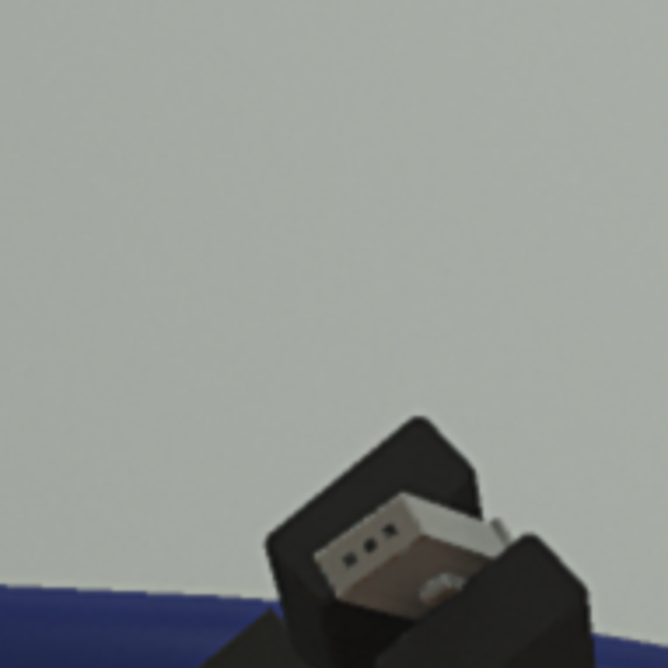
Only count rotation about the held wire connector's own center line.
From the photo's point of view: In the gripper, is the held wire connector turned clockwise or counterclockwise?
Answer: clockwise
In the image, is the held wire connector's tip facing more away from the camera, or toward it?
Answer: toward
